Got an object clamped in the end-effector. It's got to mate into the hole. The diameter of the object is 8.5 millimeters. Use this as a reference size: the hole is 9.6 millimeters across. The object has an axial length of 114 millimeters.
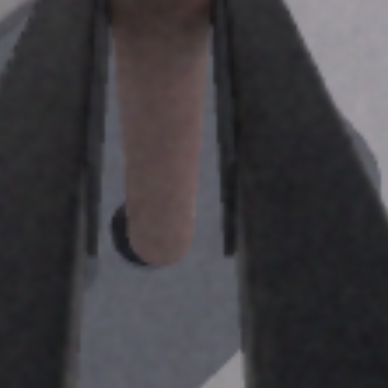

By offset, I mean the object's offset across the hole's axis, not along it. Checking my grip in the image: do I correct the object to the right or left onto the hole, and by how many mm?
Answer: Right, 2.0 mm
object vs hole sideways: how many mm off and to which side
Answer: 2.0 mm, left
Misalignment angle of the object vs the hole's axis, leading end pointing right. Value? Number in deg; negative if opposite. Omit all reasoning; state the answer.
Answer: 13
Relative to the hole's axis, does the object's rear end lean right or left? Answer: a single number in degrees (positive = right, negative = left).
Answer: -13
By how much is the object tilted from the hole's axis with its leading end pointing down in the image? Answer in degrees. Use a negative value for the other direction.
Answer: -1
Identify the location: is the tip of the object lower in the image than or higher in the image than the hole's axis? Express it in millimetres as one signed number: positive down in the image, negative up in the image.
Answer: 4.5
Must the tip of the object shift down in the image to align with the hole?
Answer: No
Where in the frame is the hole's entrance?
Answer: x=144, y=229
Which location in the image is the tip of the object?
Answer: x=160, y=232
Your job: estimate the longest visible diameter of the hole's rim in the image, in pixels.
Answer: 70 px
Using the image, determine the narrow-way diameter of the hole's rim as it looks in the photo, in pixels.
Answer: 66 px
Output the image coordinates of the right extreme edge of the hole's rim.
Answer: x=178, y=230
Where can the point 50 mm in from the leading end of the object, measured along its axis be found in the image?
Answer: x=160, y=135
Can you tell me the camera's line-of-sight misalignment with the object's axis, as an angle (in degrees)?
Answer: 11°
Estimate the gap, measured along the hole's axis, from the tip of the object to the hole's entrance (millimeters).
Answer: 19.0 mm
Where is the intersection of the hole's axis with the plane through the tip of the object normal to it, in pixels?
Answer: x=175, y=198
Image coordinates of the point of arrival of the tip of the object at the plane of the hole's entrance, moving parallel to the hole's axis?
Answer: x=130, y=261
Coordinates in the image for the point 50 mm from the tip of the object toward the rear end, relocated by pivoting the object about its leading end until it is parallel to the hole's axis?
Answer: x=265, y=132
